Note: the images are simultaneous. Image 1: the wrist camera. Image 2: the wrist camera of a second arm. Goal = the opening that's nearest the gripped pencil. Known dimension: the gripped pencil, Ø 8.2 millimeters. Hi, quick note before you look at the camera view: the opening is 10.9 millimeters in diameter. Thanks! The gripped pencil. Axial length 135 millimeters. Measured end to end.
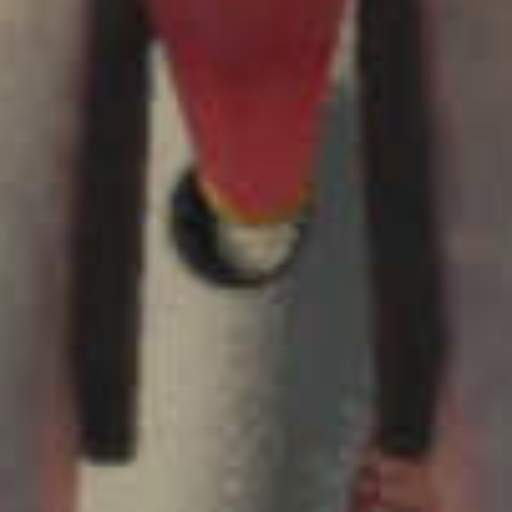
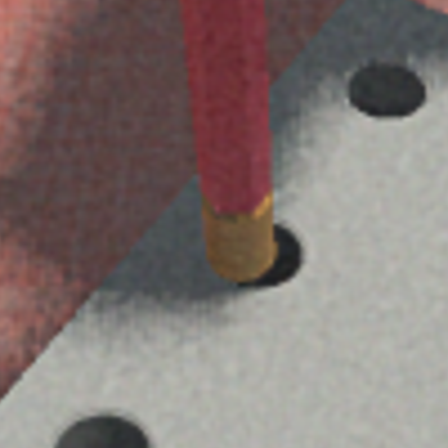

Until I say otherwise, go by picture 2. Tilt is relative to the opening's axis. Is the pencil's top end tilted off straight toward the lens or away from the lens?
Toward the lens, 4 degrees.
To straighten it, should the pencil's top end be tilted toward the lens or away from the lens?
Away from the lens, 4 degrees.
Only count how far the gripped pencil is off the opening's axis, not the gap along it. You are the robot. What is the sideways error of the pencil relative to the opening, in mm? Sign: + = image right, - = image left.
-2.2 mm
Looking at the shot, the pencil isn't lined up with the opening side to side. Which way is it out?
Left
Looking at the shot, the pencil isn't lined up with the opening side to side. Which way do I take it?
Right
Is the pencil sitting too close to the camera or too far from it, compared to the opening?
Too close
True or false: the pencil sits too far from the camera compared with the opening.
False
